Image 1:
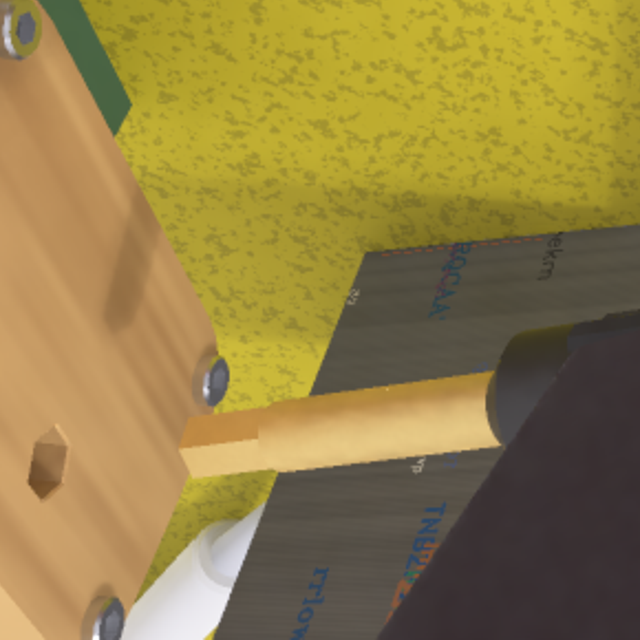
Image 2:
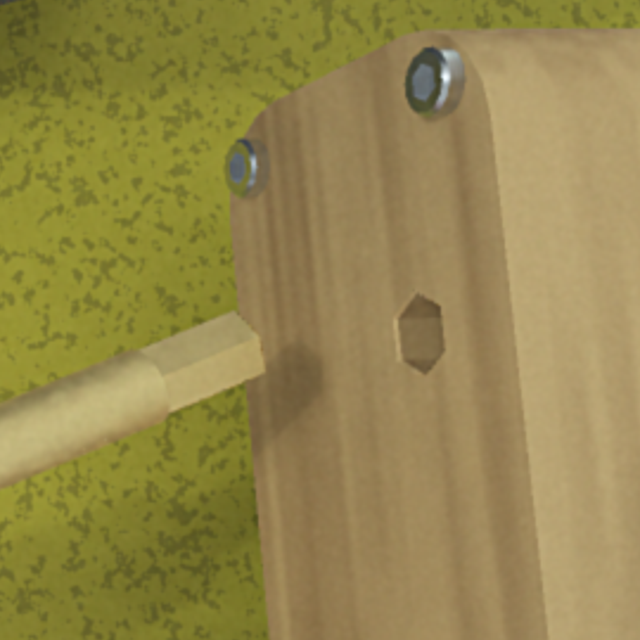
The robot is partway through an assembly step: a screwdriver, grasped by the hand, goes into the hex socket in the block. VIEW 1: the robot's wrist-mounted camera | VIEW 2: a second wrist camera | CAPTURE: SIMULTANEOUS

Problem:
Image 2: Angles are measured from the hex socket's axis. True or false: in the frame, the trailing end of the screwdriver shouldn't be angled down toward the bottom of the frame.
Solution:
True

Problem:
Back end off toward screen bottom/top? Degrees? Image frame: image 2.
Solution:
Toward screen bottom, 19°

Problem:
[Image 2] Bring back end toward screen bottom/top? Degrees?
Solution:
Toward screen top, 19°

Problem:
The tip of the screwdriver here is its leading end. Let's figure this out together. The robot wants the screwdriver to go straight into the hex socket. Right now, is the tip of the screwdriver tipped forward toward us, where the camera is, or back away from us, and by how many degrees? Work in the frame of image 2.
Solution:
Back away from us, 2 degrees.

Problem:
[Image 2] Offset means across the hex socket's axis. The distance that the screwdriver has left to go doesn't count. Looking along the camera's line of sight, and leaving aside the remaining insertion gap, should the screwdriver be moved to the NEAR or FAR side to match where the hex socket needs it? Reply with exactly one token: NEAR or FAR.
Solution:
NEAR

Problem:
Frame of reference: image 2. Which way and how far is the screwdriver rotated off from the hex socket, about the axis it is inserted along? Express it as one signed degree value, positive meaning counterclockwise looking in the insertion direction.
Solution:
-24°
